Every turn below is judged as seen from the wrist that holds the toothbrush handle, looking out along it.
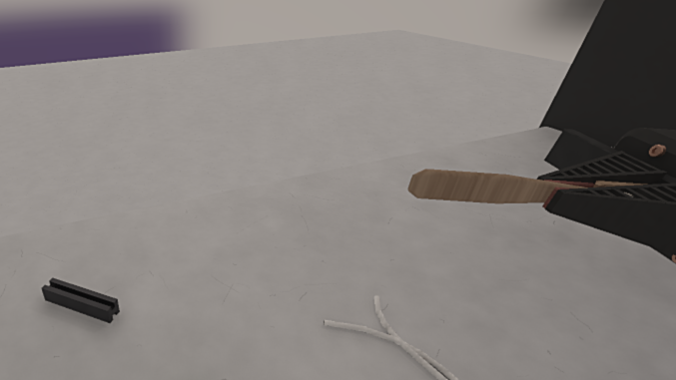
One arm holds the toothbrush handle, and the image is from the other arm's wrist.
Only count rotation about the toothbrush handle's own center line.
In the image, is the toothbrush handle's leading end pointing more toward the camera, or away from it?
toward
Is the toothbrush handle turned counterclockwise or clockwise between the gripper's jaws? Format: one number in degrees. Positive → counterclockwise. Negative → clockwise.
-7.9
